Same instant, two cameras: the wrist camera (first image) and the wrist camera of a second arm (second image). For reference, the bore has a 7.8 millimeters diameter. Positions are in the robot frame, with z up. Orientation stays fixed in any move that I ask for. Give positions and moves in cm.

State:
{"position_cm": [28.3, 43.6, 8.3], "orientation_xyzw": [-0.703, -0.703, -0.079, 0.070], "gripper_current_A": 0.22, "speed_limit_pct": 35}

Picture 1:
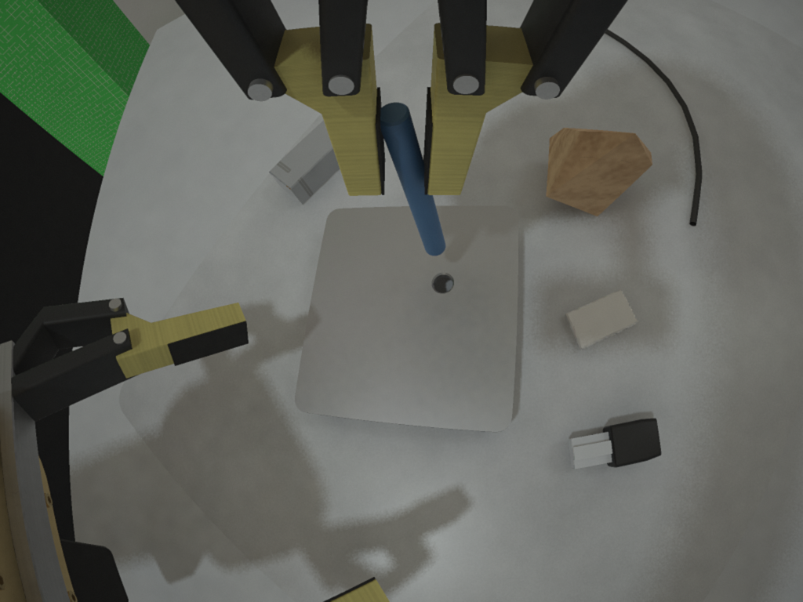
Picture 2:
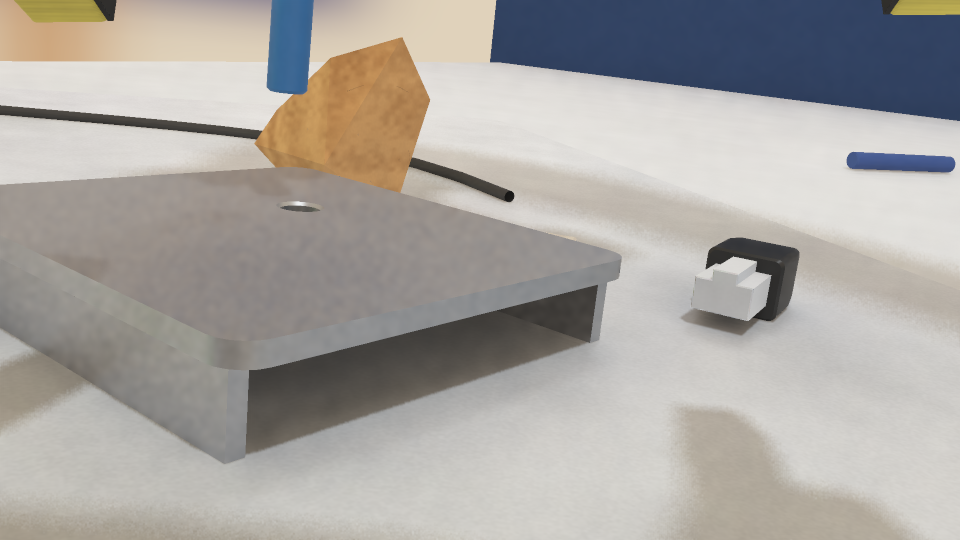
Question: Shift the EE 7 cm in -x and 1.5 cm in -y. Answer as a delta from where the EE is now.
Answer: [-7.0, -1.5, 0.0]
